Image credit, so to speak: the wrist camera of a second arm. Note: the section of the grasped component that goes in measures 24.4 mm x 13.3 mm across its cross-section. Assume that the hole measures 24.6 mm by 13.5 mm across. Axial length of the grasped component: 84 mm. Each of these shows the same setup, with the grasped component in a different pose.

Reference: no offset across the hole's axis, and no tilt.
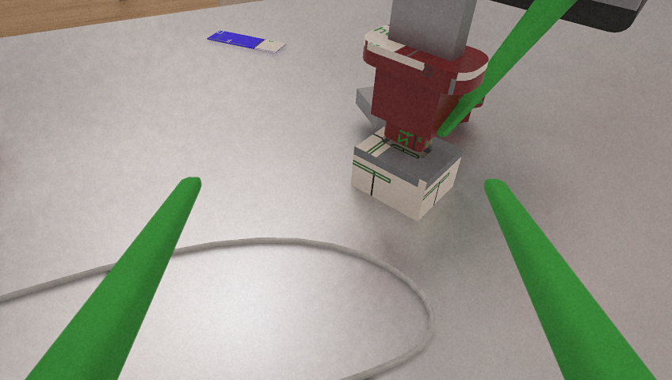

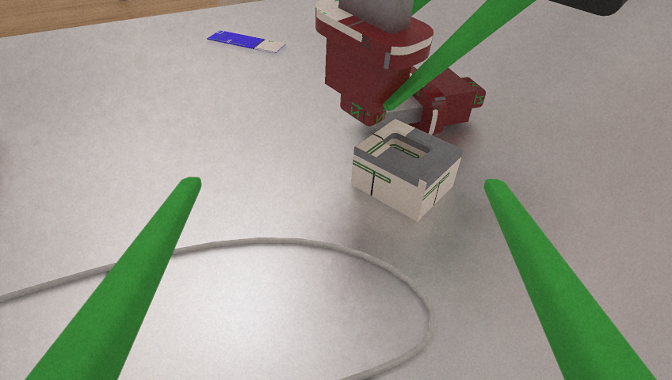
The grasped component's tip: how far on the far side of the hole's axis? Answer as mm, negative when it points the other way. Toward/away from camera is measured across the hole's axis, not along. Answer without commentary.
+4
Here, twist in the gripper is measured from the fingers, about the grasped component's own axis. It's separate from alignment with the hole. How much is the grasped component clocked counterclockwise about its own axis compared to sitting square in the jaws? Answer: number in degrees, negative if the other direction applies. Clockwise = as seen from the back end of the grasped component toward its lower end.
0
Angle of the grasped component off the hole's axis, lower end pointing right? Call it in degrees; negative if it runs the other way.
-1
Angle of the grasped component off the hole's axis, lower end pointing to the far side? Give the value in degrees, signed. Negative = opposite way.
+4
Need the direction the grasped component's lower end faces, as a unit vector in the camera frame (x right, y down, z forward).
[-0.05, 0.71, 0.70]
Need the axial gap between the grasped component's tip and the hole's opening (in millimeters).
13 mm
